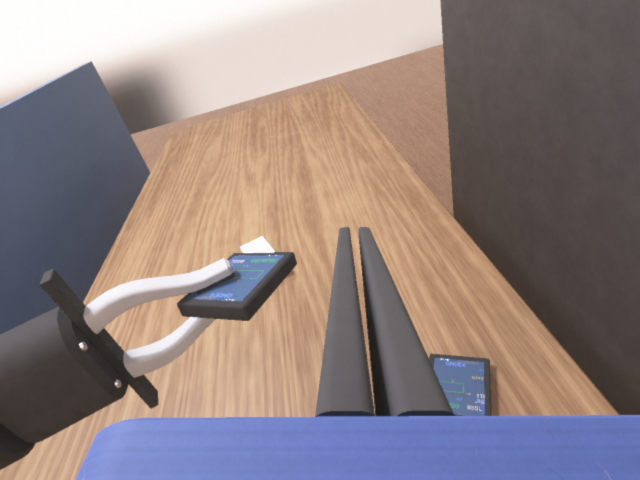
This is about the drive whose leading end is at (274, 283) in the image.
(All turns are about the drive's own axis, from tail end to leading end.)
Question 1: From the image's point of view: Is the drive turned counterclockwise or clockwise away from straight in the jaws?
Clockwise

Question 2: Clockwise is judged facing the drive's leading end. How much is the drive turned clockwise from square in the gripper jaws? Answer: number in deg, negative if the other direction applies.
+10

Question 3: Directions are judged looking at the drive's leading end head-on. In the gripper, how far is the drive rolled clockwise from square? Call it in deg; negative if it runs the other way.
+10
